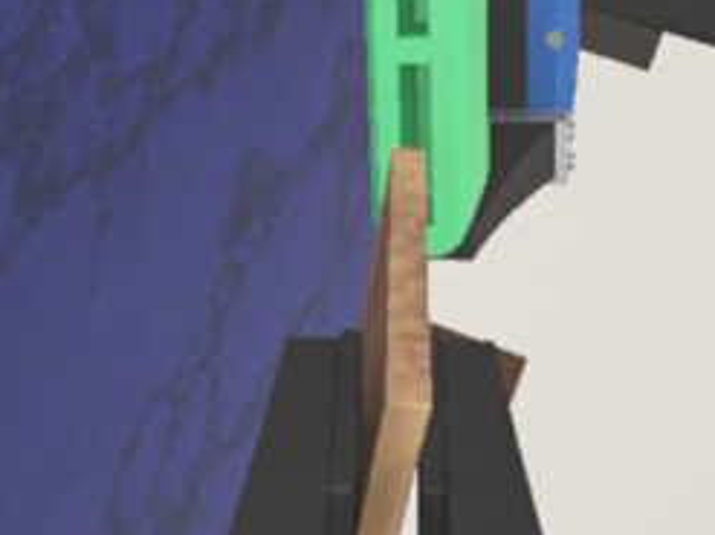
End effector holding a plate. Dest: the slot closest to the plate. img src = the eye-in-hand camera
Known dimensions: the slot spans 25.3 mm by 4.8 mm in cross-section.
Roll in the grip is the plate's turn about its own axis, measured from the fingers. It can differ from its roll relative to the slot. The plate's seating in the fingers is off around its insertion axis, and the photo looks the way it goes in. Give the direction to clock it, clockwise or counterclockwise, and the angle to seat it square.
counterclockwise, 8°
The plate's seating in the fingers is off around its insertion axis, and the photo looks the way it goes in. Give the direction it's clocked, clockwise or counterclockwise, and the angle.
clockwise, 8°
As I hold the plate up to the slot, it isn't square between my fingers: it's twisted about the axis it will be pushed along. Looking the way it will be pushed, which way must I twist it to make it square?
Counterclockwise
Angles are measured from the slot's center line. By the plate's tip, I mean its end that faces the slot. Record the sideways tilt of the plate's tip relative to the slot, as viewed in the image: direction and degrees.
Left, 9°
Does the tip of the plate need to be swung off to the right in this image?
Yes.
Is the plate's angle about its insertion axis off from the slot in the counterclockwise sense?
No.
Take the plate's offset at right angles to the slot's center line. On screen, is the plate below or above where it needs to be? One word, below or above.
below
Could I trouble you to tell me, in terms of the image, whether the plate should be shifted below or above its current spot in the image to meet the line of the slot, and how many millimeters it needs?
Above, 4.7 mm
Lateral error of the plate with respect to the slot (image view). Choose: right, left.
Right
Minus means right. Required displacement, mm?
1.5 mm
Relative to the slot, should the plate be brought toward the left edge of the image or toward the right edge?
It should be brought toward the left edge.
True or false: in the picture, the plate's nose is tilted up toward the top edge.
True
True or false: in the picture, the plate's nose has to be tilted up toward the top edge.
False
